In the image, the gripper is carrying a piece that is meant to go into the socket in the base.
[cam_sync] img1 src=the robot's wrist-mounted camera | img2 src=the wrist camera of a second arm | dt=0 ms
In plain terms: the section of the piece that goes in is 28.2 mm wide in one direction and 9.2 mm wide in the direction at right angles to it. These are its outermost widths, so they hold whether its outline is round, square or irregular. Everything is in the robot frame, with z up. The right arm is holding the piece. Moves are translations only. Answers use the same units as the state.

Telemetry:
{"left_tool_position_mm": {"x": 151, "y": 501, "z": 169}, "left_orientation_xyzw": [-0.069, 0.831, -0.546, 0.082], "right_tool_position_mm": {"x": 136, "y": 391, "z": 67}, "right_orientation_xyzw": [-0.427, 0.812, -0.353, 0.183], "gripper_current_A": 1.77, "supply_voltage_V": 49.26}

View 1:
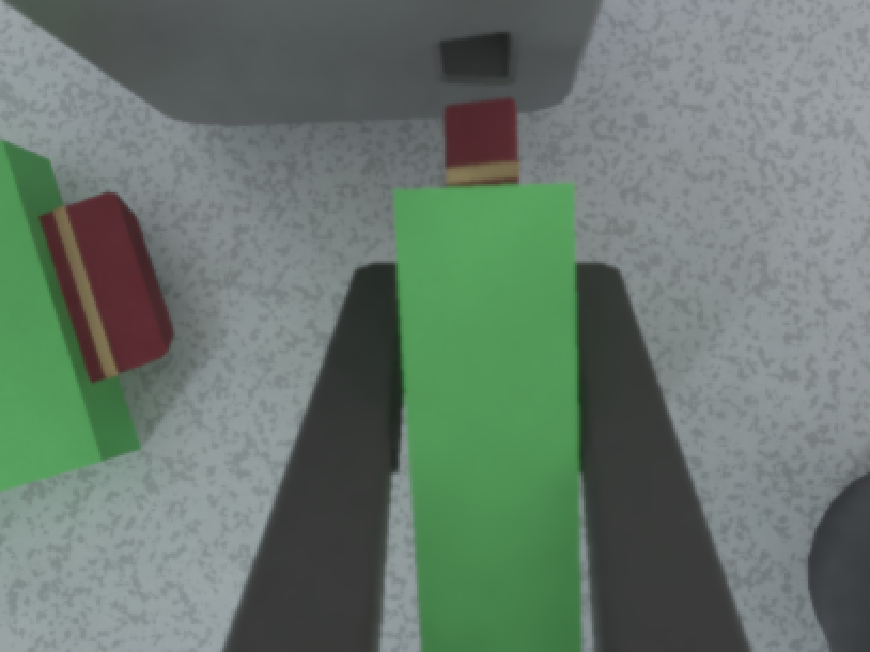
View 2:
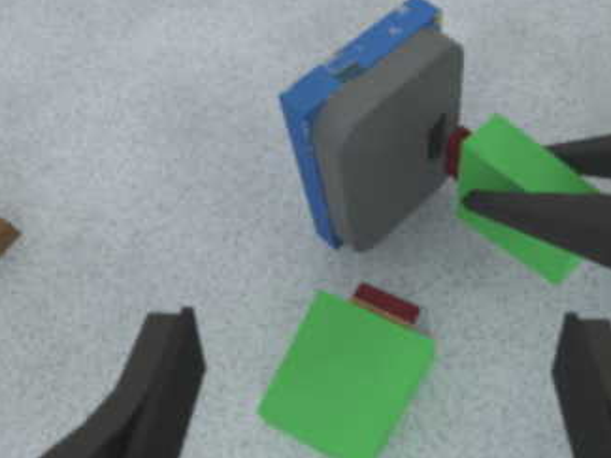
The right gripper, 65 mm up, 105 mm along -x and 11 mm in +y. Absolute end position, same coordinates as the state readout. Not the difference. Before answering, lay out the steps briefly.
Now at {"x": 136, "y": 391, "z": 67}
Move by {"x": -105, "y": 11, "z": 65}
x: 136 - 105 = 31
y: 391 + 11 = 402
z: 67 + 65 = 132
Final answer: {"x": 31, "y": 402, "z": 132}

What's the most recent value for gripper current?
1.77 A
